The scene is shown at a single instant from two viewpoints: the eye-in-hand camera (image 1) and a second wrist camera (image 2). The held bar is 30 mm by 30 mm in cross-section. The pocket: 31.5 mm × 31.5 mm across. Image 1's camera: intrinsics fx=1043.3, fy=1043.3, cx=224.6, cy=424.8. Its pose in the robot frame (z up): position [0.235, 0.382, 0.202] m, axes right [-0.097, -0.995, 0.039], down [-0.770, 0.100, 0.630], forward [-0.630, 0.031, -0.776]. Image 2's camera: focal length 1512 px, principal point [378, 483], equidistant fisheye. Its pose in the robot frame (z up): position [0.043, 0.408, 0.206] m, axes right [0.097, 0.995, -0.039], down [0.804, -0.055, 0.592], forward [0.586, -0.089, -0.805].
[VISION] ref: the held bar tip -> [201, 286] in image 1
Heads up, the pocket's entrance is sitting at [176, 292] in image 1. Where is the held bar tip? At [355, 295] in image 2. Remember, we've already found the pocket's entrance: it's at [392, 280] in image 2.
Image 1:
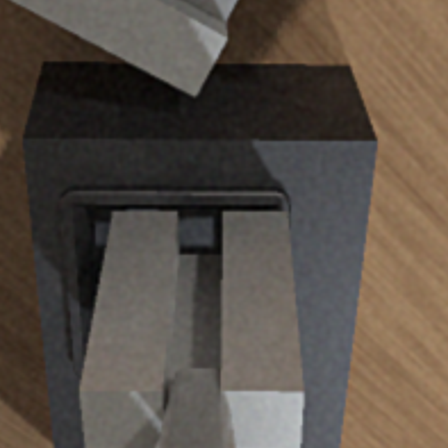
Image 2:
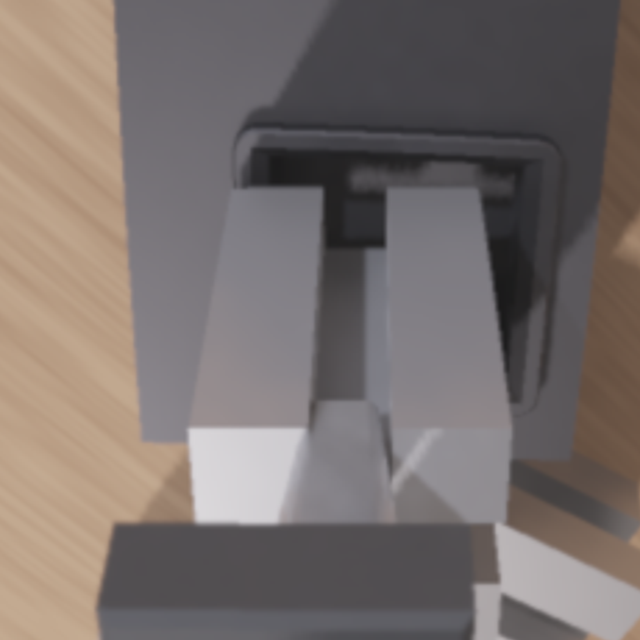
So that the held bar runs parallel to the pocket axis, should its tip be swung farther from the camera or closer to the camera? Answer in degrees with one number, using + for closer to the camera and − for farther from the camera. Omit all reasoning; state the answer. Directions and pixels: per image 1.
0

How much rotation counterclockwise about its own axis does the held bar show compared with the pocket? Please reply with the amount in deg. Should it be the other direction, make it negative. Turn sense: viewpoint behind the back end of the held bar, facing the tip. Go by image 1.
1

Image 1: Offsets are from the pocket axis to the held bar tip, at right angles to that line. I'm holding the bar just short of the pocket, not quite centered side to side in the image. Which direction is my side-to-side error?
Rightward.

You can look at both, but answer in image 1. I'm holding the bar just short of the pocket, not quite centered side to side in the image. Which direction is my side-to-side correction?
Leftward.

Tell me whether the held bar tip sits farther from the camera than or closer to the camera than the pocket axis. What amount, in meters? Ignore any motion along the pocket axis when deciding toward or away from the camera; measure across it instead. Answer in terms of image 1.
closer, 0.0017 m

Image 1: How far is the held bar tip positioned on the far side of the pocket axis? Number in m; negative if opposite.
-0.0017

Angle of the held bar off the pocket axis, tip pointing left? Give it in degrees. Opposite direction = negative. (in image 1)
-2
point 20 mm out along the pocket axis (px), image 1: [176, 356]
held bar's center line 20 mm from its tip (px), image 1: [198, 349]
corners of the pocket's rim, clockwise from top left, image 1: [84, 214], [266, 215], [258, 362], [94, 363]
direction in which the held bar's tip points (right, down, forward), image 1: [0.00, -0.63, 0.78]
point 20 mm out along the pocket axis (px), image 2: [386, 363]
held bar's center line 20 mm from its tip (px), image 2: [354, 380]
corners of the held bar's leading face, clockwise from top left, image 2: [231, 188], [478, 188], [469, 394], [242, 394]
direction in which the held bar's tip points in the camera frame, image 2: [0.00, -0.60, 0.80]
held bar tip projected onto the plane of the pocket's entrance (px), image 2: [355, 291]
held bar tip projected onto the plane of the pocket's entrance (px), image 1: [201, 284]

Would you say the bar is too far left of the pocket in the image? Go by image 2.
Yes
